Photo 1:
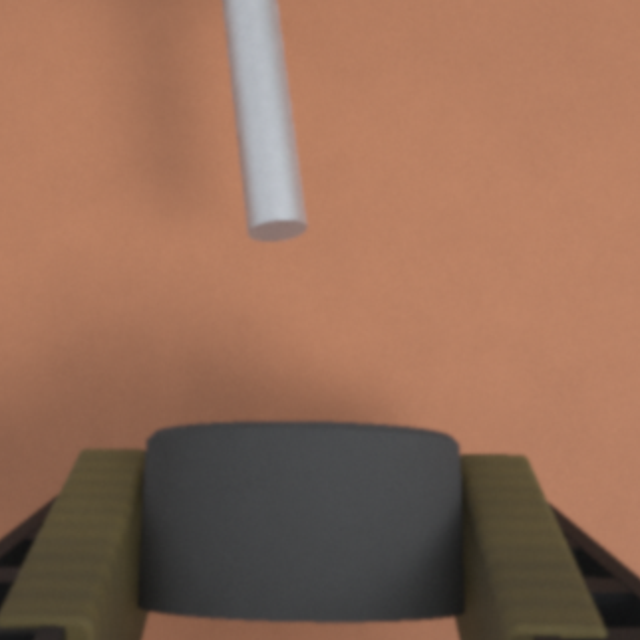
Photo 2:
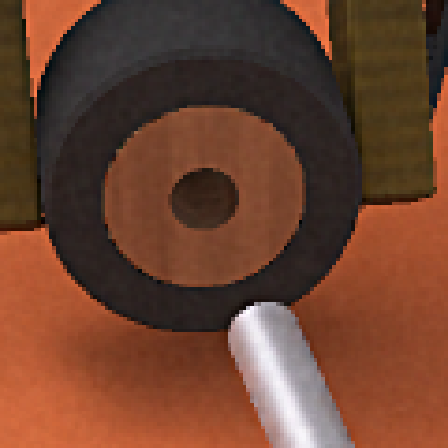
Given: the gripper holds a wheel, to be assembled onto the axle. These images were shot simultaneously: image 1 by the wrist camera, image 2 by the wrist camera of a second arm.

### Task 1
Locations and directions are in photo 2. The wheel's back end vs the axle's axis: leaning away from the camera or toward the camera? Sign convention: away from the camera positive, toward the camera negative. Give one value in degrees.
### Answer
5.5

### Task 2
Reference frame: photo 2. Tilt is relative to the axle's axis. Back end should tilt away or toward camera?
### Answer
toward

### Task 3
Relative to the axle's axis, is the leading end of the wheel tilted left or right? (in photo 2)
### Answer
Left
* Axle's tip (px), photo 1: (277, 230)
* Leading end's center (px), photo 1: (302, 437)
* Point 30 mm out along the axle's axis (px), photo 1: (307, 479)
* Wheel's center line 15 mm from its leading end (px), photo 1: (301, 575)
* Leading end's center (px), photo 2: (204, 199)
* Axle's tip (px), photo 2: (262, 333)
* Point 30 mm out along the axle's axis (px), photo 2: (194, 177)
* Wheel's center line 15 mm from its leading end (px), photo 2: (191, 133)
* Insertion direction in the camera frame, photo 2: [0.27, 0.67, -0.69]
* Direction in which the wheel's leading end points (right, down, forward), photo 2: [0.14, 0.65, -0.75]
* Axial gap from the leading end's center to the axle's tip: 25 mm
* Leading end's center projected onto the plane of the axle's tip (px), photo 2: (262, 332)
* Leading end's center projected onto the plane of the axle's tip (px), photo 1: (277, 230)

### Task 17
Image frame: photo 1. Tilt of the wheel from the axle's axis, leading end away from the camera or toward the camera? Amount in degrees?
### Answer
Toward, 3.2°

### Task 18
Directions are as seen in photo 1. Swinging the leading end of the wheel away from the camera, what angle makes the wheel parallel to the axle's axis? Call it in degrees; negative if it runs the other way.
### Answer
3.2
